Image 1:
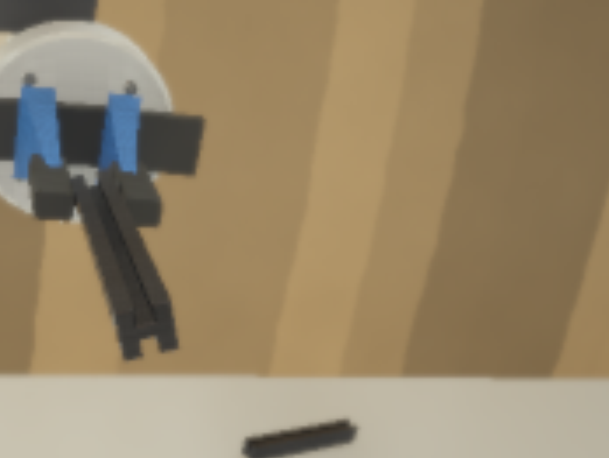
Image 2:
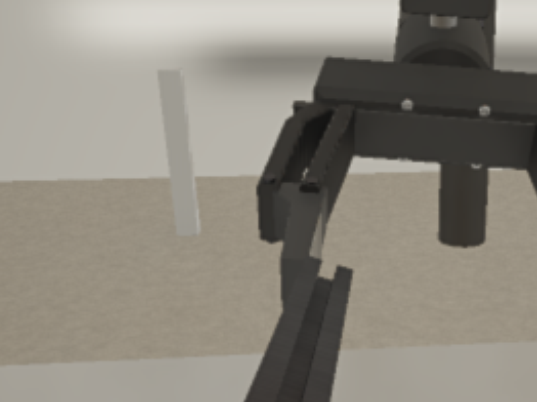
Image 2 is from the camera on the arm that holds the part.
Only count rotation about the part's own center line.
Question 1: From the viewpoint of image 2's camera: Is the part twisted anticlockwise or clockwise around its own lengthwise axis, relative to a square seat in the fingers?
clockwise
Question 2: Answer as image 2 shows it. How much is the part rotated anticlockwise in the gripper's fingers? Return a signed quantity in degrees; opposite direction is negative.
-19
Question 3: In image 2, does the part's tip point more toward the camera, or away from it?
away
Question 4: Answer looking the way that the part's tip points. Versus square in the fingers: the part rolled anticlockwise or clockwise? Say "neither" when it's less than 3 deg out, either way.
clockwise
